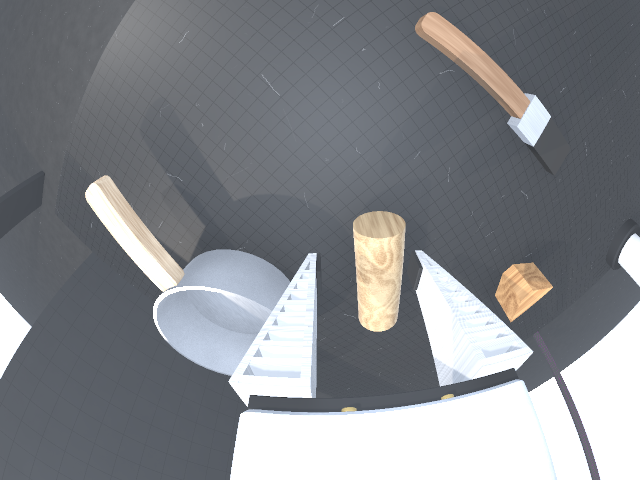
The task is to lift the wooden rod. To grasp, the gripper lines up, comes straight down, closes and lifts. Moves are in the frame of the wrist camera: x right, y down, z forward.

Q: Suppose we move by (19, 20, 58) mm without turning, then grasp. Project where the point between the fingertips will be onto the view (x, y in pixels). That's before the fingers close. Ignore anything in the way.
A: (375, 280)

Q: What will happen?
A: It's held firmly, and lifts cleanly.

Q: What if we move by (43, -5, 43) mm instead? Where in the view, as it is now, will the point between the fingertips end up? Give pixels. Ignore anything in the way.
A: (409, 251)
